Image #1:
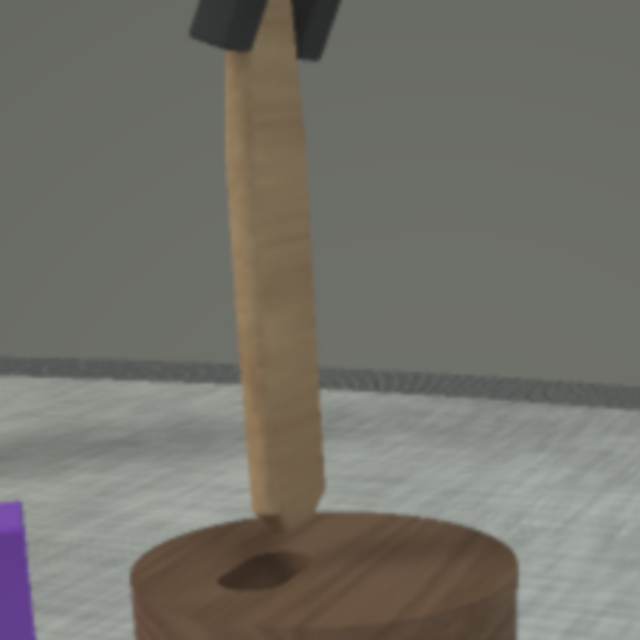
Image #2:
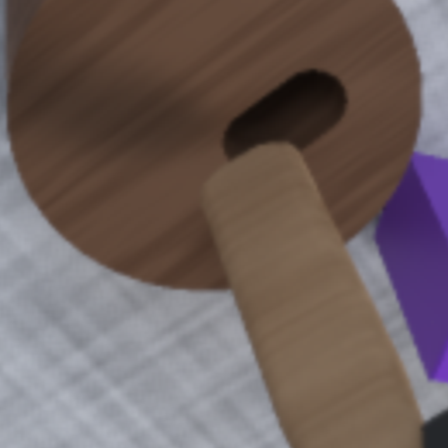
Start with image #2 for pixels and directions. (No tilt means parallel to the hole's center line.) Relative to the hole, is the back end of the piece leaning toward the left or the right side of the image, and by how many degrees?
Toward the right side, 4 degrees

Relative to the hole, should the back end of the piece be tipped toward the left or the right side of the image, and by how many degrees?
Toward the left side, 4 degrees

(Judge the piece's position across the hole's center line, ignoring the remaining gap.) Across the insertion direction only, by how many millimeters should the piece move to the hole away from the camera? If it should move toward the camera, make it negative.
-1.9 mm

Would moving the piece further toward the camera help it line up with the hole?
Yes

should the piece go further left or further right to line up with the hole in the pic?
further right

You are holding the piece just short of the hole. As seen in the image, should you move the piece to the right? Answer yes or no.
Yes

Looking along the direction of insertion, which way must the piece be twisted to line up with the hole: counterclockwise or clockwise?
counterclockwise

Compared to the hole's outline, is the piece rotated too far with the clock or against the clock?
with
